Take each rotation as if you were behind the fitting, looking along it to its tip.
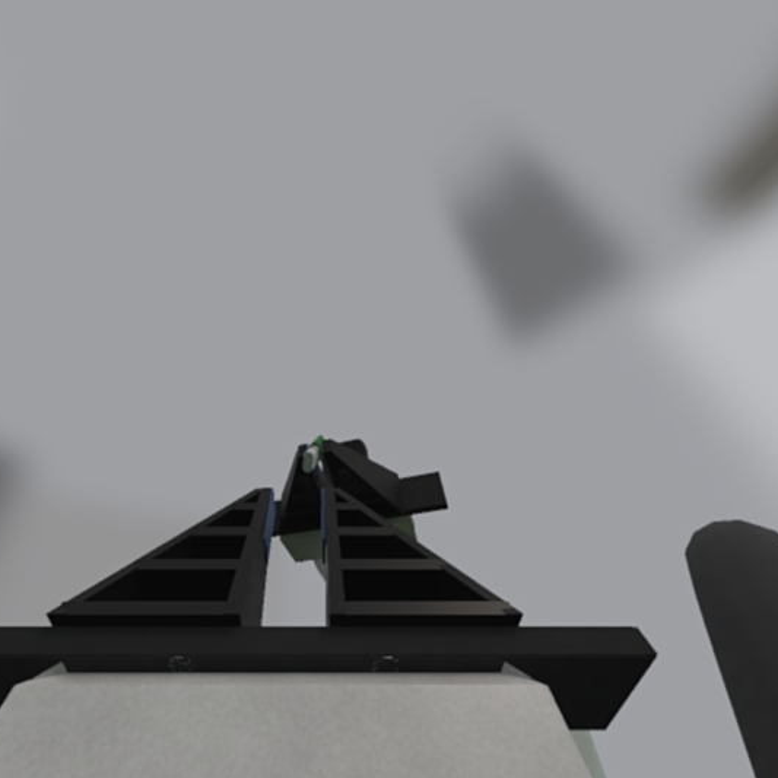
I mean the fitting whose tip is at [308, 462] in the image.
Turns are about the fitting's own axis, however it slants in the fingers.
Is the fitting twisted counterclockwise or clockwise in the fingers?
counterclockwise
